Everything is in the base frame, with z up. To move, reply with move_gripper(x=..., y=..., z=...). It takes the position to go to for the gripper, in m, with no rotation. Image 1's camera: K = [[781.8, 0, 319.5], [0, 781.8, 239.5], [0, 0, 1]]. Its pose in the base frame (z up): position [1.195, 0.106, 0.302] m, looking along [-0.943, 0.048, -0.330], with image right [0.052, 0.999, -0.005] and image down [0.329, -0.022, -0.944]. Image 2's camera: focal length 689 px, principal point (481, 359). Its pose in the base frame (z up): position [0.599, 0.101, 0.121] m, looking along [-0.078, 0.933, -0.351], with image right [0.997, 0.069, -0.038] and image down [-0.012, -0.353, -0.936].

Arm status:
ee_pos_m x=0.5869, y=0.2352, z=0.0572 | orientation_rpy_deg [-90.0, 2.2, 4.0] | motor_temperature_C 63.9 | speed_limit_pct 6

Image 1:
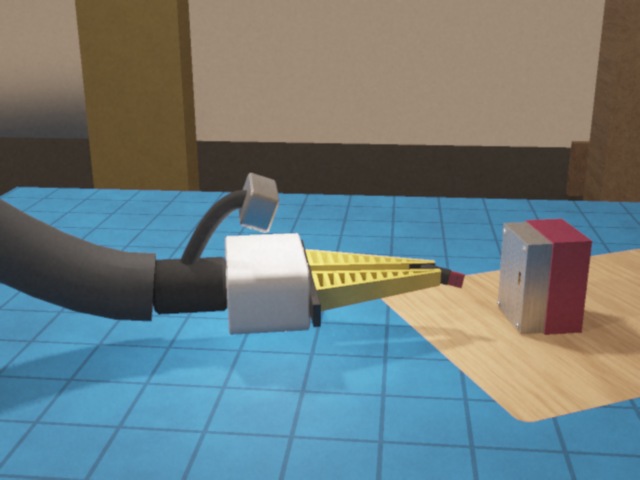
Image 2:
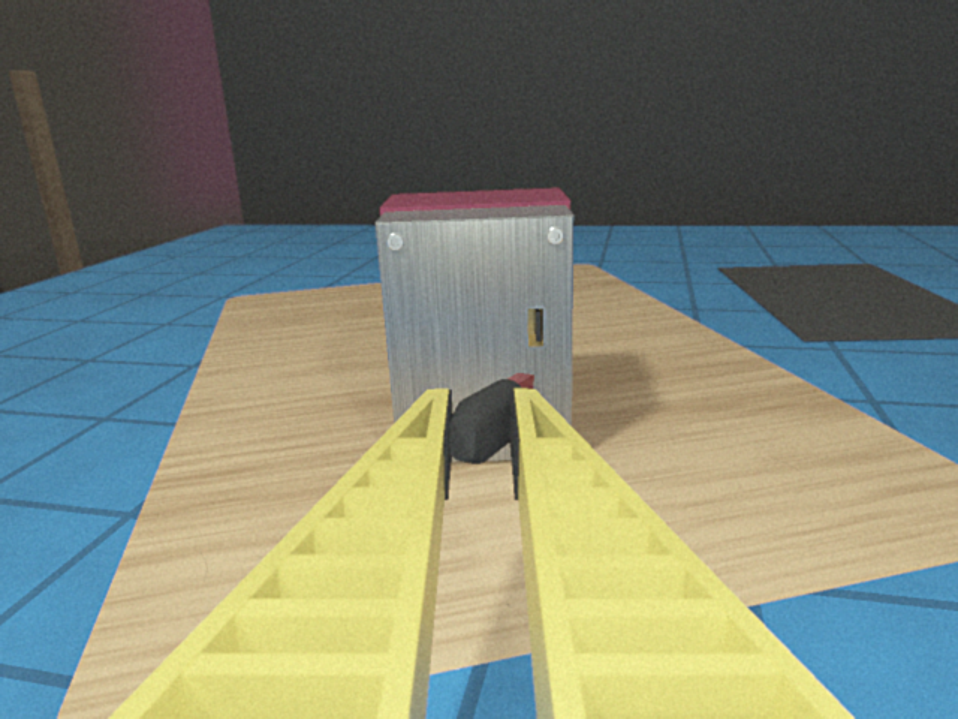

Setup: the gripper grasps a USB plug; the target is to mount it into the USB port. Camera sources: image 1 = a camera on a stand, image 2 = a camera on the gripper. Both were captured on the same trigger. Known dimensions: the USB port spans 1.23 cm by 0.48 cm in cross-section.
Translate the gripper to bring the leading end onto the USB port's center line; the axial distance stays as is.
move_gripper(x=0.5930, y=0.2356, z=0.0600)
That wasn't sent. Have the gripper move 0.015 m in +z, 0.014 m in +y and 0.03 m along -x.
move_gripper(x=0.5569, y=0.2492, z=0.0722)
